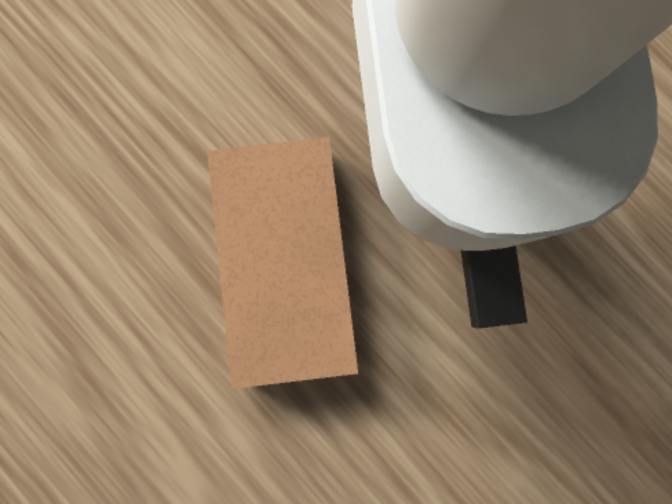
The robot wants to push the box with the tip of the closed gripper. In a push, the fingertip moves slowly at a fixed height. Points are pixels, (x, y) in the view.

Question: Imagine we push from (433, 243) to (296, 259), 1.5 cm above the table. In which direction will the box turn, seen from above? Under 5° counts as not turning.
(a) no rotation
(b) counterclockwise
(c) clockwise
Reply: a
